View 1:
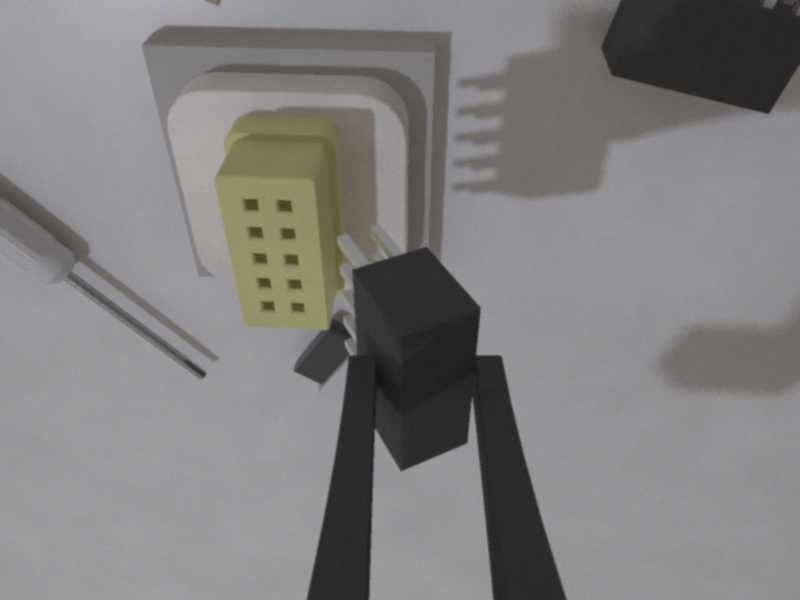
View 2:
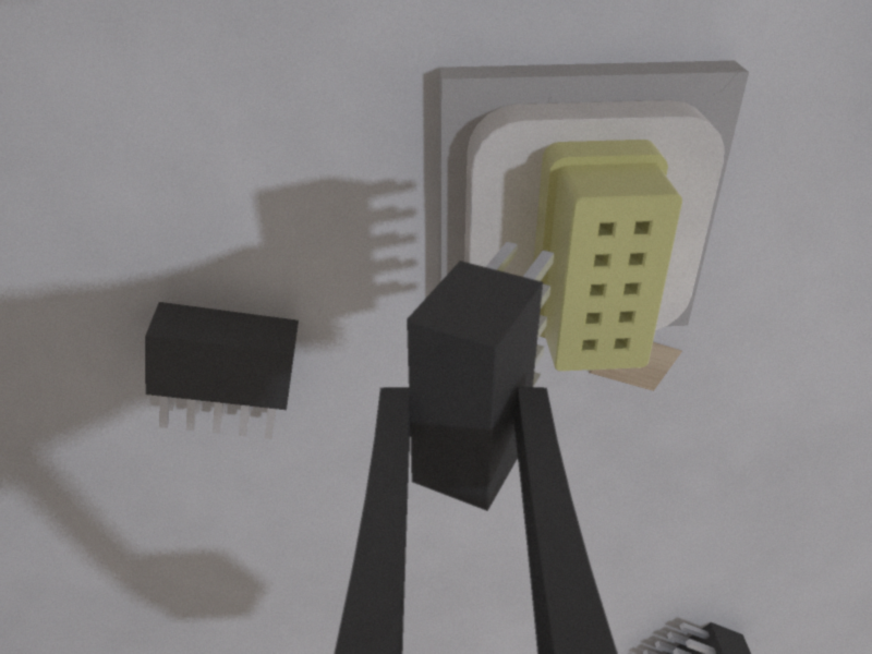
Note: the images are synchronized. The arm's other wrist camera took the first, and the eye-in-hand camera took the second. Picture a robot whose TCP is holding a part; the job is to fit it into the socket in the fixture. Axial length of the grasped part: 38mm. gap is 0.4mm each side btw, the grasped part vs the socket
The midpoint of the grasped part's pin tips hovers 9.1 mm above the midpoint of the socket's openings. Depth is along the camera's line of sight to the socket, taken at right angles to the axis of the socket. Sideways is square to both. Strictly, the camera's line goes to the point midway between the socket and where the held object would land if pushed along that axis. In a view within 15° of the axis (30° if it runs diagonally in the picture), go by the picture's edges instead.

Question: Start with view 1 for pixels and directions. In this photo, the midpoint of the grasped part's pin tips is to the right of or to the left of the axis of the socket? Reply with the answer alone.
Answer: right
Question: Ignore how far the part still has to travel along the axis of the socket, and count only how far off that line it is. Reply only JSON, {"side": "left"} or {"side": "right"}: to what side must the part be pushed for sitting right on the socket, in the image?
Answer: {"side": "left"}
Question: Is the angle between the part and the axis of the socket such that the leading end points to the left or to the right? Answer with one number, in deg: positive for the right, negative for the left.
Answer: -29
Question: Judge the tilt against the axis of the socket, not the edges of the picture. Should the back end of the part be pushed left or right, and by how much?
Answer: Left, 29°
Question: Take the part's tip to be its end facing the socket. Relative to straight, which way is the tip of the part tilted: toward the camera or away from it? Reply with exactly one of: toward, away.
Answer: away
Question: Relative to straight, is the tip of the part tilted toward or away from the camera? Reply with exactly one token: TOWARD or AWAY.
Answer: AWAY
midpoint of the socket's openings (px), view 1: (276, 260)
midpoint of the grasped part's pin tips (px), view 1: (361, 289)
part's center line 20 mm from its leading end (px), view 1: (399, 341)
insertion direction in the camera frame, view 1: [0.07, -0.66, 0.75]
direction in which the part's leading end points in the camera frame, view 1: [-0.45, -0.59, 0.67]
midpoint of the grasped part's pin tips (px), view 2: (524, 315)
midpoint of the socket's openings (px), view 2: (614, 290)
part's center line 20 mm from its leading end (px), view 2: (488, 366)
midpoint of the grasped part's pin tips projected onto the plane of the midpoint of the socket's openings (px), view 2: (518, 292)
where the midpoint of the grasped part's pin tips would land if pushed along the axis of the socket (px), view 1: (365, 265)
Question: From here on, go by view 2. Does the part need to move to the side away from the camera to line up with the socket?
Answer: Yes
